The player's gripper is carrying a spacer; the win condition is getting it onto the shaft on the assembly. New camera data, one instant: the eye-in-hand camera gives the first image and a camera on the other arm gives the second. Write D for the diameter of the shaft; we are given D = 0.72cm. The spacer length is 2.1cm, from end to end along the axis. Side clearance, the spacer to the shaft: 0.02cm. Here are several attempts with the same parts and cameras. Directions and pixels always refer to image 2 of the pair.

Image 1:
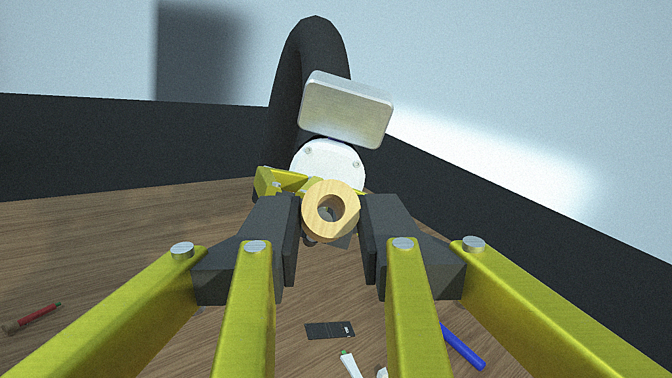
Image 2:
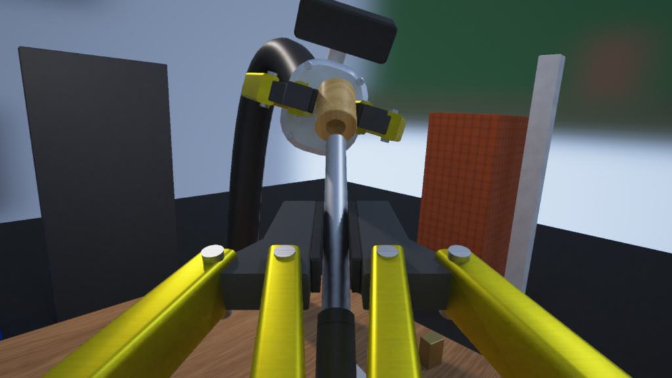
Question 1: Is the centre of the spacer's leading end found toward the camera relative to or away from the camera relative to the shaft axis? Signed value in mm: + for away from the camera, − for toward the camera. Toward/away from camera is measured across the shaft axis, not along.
0

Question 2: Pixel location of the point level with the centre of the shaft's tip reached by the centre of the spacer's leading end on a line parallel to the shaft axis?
(335, 141)

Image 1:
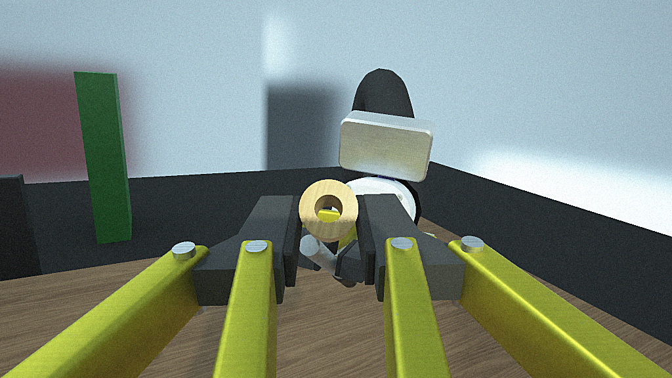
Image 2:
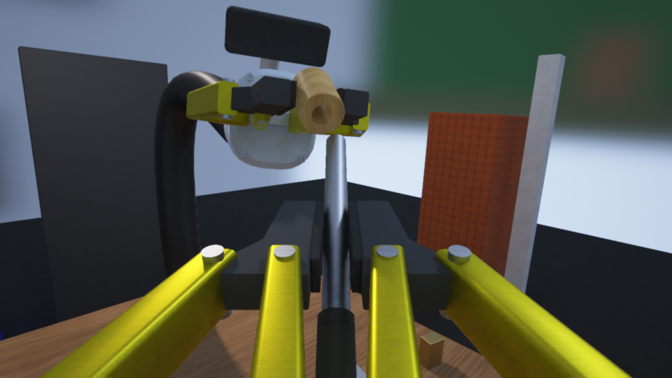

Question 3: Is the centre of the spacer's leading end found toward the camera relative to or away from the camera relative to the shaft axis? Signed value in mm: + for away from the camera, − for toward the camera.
-10

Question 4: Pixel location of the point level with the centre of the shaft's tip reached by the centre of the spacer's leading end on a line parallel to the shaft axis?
(322, 119)

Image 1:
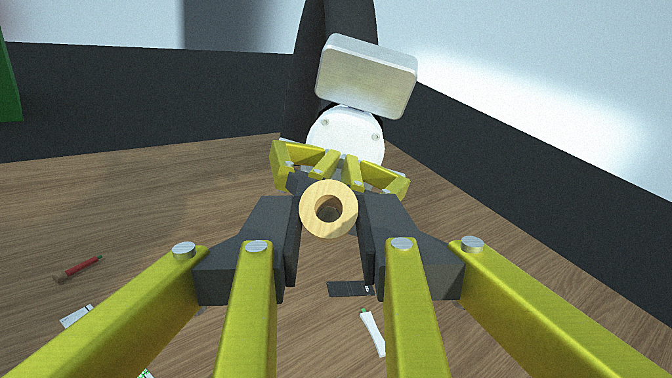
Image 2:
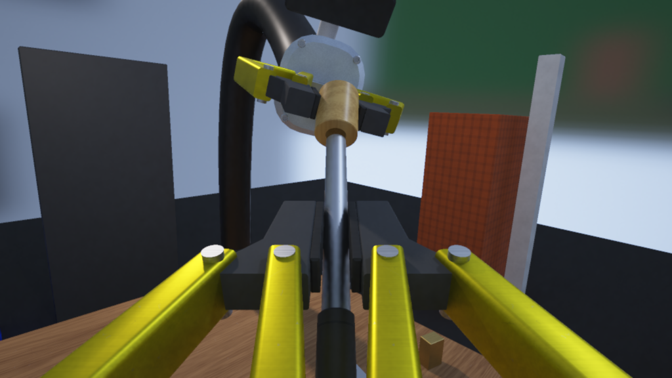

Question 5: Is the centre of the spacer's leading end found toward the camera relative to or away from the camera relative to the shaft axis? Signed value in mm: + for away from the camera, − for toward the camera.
0

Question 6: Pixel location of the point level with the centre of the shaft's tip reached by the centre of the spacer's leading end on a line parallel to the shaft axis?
(335, 142)

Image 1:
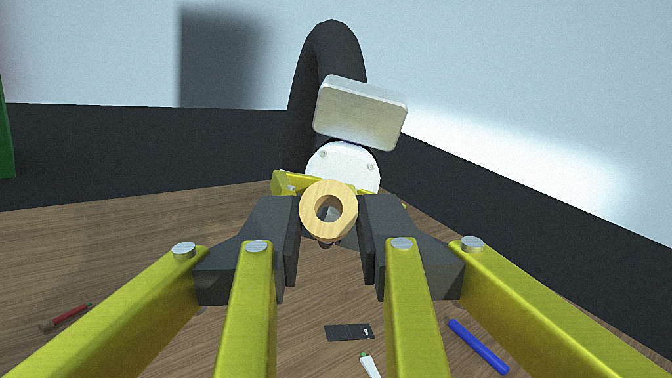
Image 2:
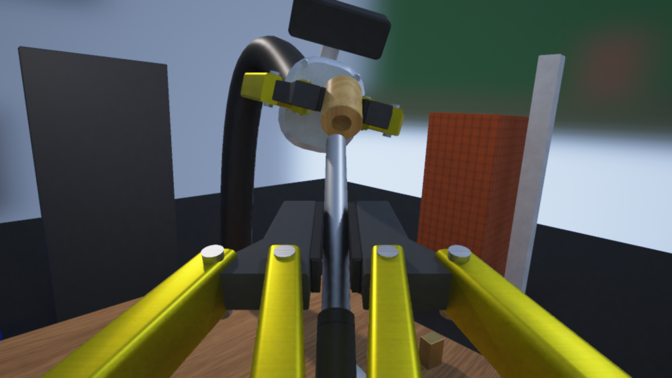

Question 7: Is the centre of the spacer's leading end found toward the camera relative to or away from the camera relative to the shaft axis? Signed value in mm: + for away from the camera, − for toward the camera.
0

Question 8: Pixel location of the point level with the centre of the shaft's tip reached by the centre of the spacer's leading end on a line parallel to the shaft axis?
(341, 141)

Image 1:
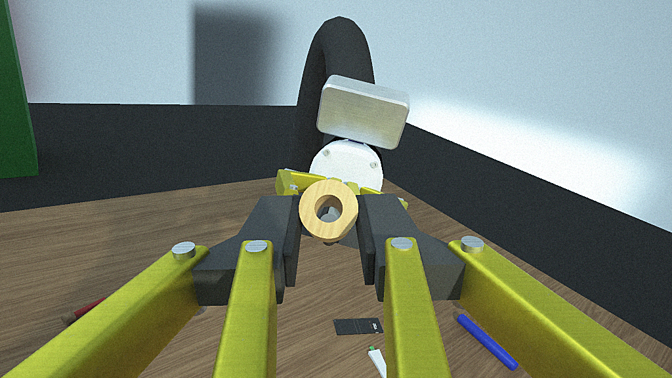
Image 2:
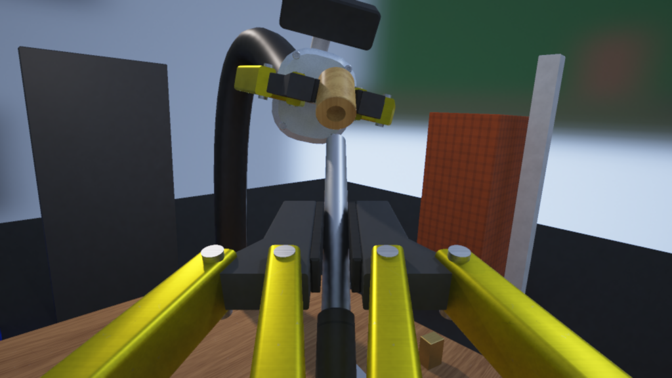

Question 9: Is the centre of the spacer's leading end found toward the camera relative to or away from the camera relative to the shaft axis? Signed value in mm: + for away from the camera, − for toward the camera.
0

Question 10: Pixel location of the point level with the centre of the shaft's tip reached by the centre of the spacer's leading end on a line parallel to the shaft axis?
(336, 141)

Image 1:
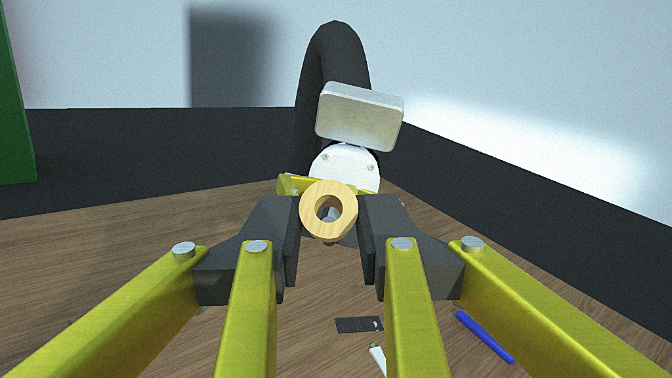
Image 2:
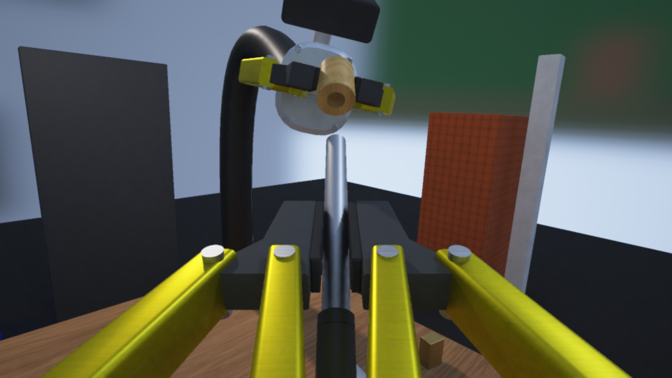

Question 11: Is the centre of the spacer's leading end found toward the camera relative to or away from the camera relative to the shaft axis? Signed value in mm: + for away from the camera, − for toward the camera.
0

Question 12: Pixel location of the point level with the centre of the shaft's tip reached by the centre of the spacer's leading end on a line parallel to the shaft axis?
(335, 141)
